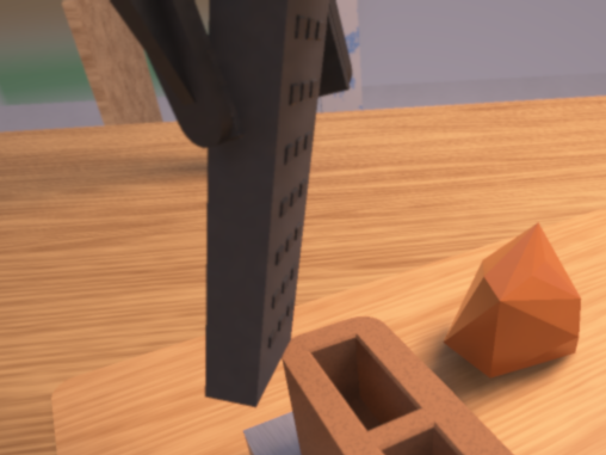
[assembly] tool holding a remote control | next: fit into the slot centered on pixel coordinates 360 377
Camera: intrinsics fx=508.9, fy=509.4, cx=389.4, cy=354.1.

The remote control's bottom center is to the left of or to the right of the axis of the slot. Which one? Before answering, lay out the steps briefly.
Bottom at [252, 365], slot at [360, 377]
Gap along the axis ≈ 4.1 mm
Pushed straight in, it lands at [255, 375]
Its miss has a component of 103.8 px left
Scale that way ≈ 3.31 px/mm
Offset = 103.8 / 3.31 = 31.4 mm
Answer: Left
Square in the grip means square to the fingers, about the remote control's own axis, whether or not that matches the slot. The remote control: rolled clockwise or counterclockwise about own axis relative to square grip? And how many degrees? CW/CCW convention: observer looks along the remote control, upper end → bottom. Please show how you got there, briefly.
Across its bottom, its midline runs from [229, 360] to [275, 370]
Square in the fingers, that would run from [233, 357] to [272, 374]
So it's rolled about 18° counterclockwise
Answer: 18° counterclockwise
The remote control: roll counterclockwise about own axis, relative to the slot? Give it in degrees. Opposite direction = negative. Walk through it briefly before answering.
Across its bottom, its midline runs from [229, 360] to [275, 370]
Matched to the slot, that would run from [228, 368] to [275, 362]
So it's rolled about 35° clockwise
Answer: -35
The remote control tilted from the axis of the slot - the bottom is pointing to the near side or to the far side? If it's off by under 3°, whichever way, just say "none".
Near side
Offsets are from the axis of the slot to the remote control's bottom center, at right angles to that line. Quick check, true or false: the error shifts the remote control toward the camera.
False
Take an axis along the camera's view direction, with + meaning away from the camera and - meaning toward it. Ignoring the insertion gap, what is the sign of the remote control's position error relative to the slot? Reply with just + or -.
+
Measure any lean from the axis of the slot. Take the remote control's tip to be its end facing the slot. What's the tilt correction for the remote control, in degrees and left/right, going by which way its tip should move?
14° right
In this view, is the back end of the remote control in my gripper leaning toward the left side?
No
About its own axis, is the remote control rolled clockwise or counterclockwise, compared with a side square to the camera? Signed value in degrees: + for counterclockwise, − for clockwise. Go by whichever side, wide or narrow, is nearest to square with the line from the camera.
-15
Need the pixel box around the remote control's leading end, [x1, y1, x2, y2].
[204, 330, 291, 408]
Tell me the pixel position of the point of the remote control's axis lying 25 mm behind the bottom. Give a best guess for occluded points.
[257, 291]
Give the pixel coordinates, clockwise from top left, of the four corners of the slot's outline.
[309, 350], [355, 334], [418, 407], [367, 429]
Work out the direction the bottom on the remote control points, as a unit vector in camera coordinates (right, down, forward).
[-0.20, 0.83, 0.52]
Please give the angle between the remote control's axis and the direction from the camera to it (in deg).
55
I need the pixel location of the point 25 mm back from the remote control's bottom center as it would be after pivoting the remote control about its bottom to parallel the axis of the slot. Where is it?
[235, 295]
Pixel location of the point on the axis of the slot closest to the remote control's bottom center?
[359, 366]
